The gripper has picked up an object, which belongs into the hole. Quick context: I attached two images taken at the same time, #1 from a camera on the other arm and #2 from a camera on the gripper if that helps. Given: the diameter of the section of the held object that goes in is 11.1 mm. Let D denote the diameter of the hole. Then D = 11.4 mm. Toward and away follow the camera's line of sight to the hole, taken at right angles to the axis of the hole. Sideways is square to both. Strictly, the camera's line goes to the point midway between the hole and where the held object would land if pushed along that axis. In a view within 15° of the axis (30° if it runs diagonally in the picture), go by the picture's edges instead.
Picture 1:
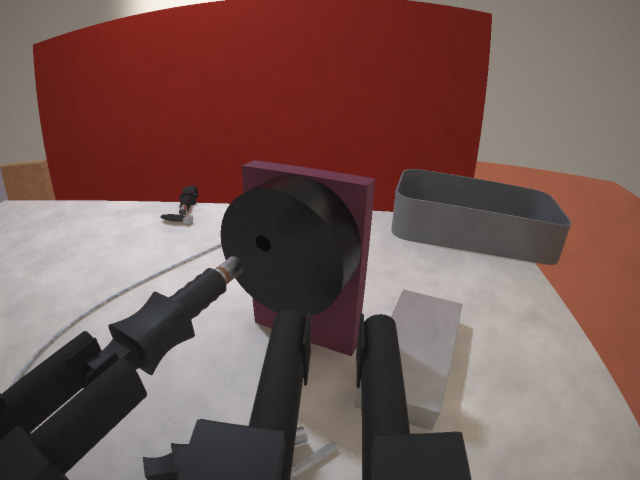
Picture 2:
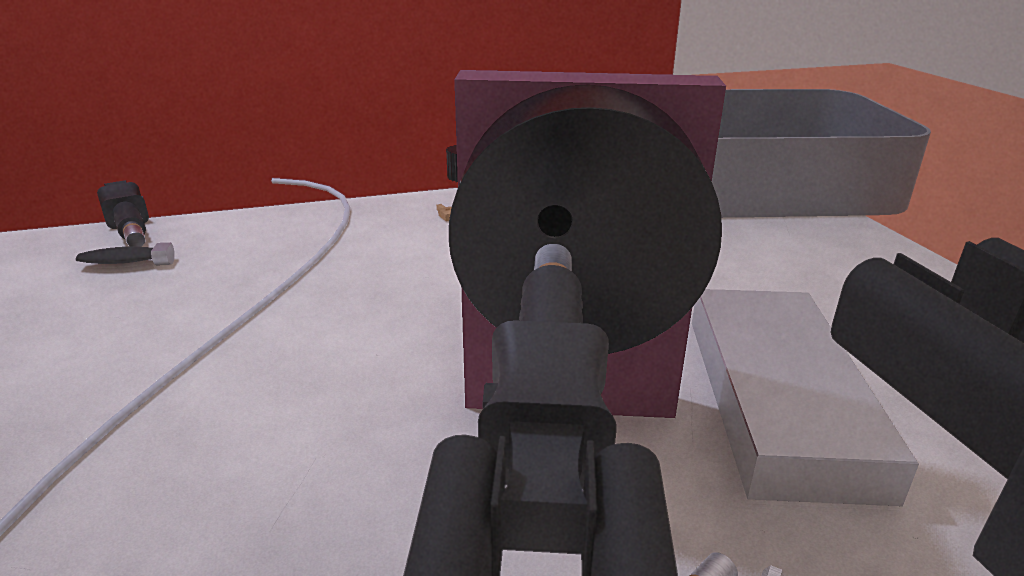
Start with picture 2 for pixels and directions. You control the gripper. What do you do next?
It's lined up and straight, so guide it straight in.
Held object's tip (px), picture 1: (236, 264)
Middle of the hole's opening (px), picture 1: (262, 243)
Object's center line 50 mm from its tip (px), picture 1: (178, 310)
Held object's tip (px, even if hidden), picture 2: (553, 259)
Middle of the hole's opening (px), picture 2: (554, 221)
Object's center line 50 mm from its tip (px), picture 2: (549, 352)
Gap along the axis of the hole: 28.8 mm
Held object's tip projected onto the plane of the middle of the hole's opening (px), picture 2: (554, 221)
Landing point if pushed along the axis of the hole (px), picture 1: (262, 243)
